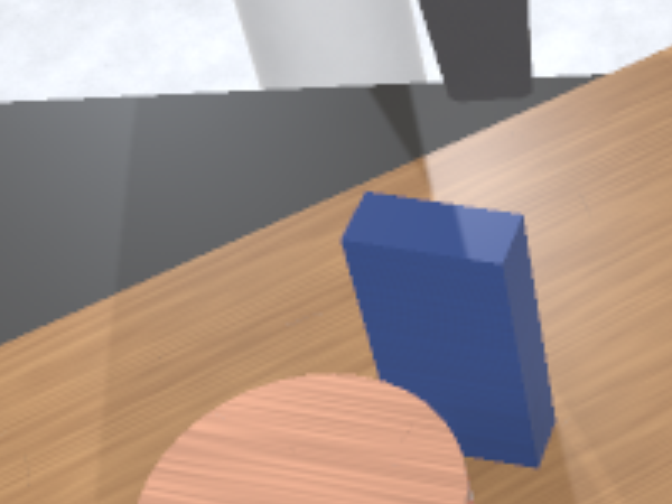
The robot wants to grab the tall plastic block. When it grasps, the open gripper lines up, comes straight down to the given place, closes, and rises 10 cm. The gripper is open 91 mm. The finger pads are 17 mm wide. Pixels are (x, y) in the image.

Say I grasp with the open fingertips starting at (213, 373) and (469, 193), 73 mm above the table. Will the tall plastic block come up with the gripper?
No.
